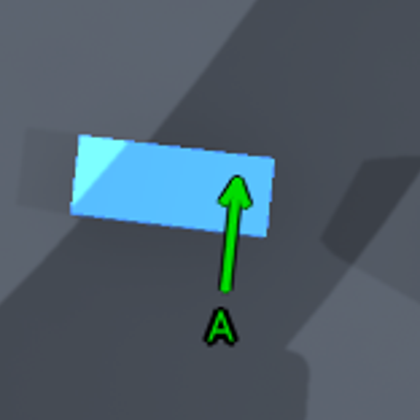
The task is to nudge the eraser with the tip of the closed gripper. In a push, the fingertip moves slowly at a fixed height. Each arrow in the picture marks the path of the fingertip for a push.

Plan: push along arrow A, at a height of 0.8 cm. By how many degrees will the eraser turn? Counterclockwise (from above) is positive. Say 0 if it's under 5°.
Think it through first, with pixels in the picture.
The push goes from (225, 288) to (237, 181).
In the picture, it goes mostly up.
The center of mass is at (171, 187).
The push's line passes right of the center of mass.
Pushing up, right of the center of mass, turns it counterclockwise.
Answer: 31
